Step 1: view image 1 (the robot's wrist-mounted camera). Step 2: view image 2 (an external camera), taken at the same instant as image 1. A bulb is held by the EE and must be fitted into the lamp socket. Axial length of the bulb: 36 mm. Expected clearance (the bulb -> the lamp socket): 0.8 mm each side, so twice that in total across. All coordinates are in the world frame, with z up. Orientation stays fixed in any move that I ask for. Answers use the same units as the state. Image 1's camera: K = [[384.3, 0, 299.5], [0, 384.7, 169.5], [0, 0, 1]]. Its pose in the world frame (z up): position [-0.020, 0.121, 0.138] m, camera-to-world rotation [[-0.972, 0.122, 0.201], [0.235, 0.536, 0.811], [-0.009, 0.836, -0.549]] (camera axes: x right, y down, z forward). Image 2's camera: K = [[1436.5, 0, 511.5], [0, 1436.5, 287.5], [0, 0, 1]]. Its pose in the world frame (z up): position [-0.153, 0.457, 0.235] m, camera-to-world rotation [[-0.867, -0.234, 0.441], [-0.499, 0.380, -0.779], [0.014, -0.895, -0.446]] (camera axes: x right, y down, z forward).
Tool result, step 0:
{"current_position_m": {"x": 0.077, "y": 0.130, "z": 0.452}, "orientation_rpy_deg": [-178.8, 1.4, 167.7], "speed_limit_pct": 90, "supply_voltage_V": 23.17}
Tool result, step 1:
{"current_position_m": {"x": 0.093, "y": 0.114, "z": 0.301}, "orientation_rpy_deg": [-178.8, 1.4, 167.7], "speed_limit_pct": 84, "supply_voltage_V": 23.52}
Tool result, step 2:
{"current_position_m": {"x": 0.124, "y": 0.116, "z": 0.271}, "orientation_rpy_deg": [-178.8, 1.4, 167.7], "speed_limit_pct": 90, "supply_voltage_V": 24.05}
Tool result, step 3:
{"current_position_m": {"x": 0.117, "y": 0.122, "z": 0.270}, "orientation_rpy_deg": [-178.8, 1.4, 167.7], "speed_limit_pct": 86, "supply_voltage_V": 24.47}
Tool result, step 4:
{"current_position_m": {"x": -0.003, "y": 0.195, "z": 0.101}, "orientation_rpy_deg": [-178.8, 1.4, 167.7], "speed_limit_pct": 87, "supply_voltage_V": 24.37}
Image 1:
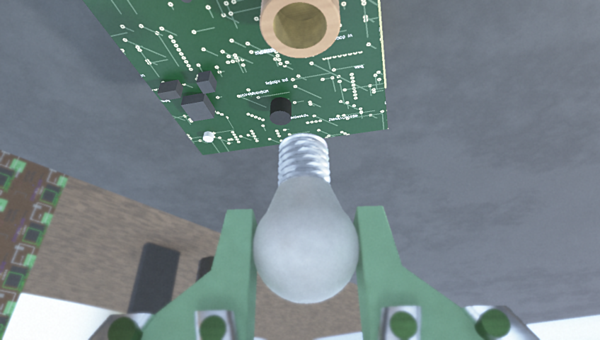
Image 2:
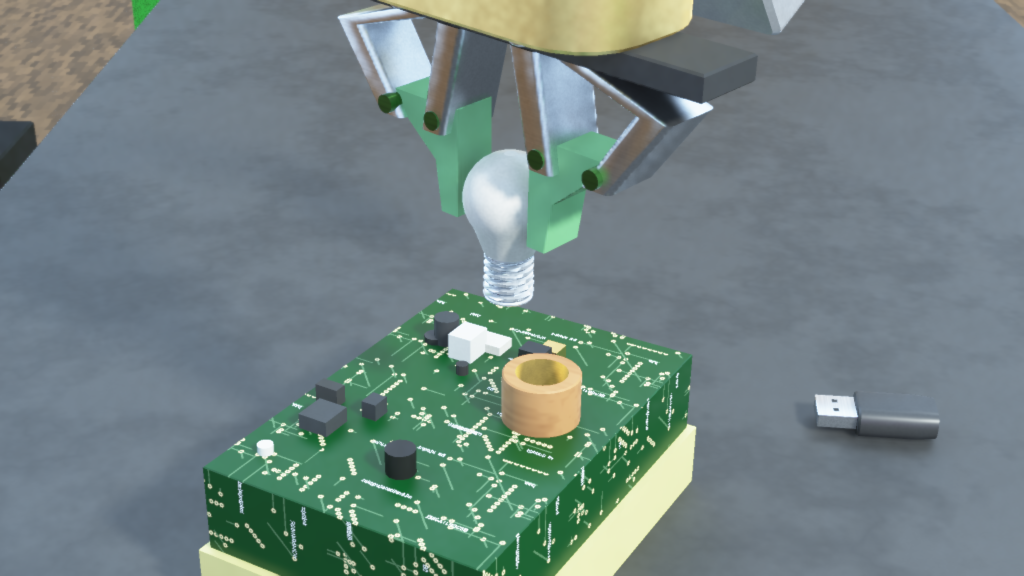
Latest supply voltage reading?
24.37 V
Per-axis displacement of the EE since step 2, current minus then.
{"x": -0.127, "y": 0.079, "z": -0.170}
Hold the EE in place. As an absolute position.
{"x": -0.003, "y": 0.195, "z": 0.101}
